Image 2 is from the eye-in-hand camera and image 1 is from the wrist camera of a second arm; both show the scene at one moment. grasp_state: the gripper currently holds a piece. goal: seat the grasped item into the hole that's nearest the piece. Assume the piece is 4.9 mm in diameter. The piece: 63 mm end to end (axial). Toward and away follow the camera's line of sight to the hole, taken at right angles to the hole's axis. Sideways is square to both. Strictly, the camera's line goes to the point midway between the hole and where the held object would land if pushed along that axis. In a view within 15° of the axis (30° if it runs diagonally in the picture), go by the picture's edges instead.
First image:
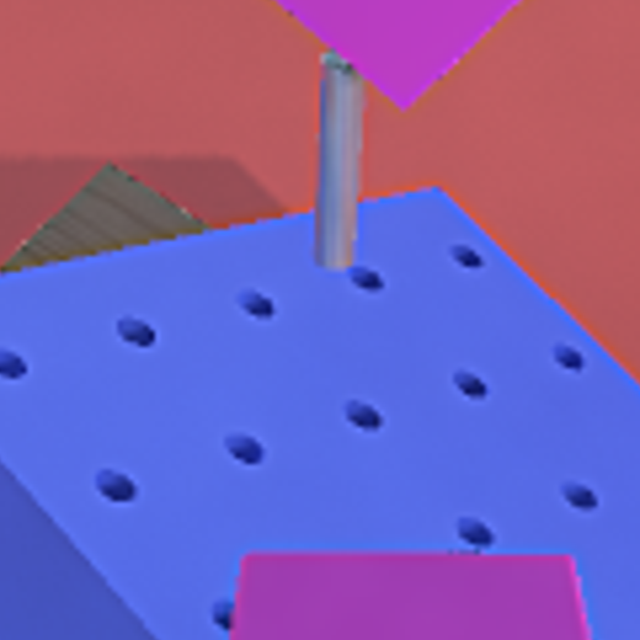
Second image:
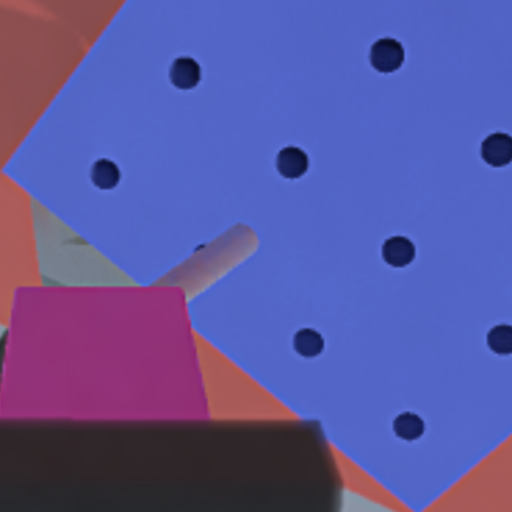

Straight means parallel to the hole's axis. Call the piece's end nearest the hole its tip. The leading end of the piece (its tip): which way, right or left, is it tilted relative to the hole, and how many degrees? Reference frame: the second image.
Right, 16°
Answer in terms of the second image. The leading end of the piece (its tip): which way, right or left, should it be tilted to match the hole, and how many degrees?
Left, 16°
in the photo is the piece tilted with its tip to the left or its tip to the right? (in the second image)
right
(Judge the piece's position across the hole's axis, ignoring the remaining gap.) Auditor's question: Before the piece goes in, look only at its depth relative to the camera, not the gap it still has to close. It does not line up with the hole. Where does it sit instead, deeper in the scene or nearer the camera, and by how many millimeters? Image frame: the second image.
Deeper in the scene, 2.0 mm
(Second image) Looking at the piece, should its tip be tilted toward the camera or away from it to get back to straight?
away
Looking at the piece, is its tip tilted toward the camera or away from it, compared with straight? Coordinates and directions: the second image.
toward
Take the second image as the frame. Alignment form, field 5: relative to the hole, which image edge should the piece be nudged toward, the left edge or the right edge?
Right edge
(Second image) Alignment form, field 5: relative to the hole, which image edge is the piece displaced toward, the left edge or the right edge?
Left edge
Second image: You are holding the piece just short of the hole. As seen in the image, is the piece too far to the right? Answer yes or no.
No
